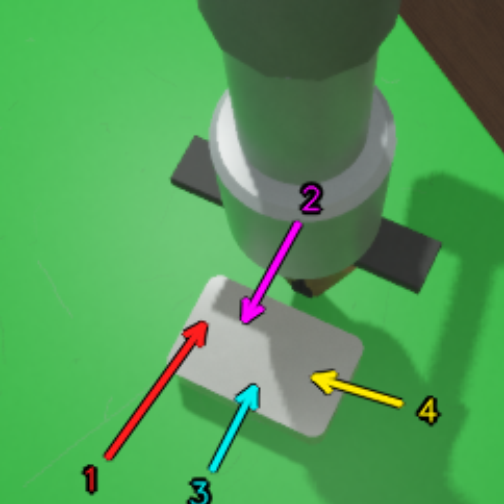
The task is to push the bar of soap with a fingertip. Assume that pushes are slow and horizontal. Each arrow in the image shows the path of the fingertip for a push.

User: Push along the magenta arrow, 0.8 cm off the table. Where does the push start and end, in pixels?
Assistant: From (297, 224) to (245, 319)

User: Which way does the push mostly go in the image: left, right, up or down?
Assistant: down

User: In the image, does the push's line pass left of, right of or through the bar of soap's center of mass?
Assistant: Left of it

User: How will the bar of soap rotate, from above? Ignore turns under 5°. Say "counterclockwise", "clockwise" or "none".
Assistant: counterclockwise
